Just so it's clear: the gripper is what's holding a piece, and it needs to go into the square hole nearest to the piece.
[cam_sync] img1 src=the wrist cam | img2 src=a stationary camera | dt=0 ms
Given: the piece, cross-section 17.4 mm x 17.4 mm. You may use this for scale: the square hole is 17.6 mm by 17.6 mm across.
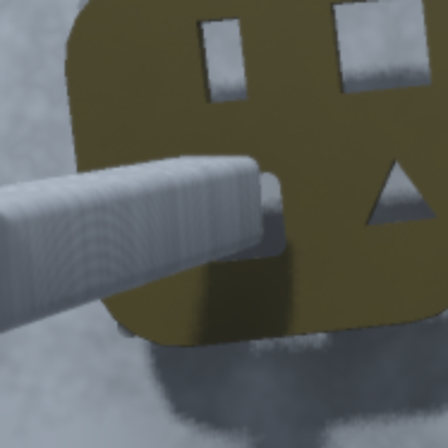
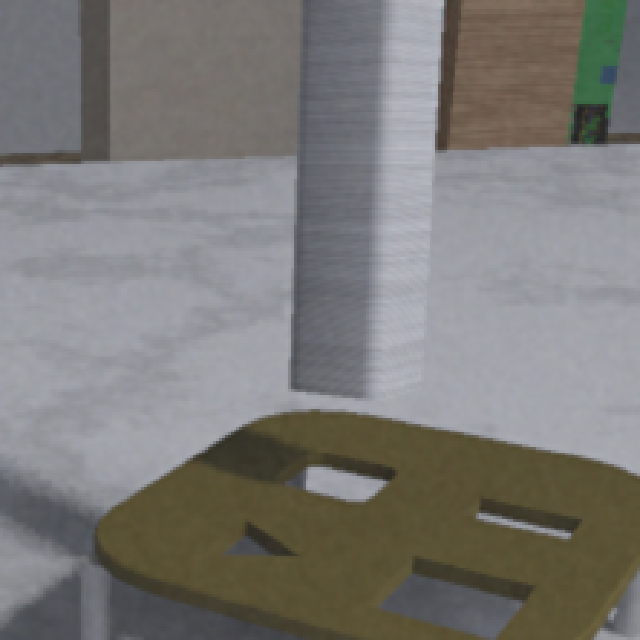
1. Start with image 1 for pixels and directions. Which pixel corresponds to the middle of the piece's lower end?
(218, 201)
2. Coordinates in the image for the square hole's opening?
(240, 217)
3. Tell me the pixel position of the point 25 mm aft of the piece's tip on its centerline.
(138, 221)
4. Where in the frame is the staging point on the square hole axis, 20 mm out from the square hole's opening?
(198, 222)
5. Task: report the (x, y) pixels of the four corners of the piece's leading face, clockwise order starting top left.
(172, 156), (258, 156), (264, 247), (178, 245)
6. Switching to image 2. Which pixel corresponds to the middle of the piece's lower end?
(355, 388)
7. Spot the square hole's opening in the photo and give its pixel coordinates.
(336, 475)
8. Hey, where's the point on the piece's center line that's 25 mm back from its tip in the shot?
(362, 234)
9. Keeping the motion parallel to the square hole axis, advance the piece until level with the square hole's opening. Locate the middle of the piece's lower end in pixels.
(347, 485)
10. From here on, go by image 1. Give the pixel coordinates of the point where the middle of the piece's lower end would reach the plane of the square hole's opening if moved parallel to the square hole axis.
(253, 199)
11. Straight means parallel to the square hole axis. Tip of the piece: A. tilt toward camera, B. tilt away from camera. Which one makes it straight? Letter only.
B
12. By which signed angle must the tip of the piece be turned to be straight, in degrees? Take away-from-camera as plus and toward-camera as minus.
+8°
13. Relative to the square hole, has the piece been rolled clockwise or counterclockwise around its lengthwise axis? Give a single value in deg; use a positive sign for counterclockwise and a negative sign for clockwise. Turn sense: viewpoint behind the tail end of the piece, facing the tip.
-6
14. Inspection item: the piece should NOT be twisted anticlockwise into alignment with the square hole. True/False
False
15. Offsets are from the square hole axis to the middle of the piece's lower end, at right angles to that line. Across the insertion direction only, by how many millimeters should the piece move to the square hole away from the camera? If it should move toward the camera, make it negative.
+3.1 mm
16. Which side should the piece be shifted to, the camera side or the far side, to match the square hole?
The far side, 3.1 mm.
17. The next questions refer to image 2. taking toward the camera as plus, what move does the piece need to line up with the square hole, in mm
-4.2 mm
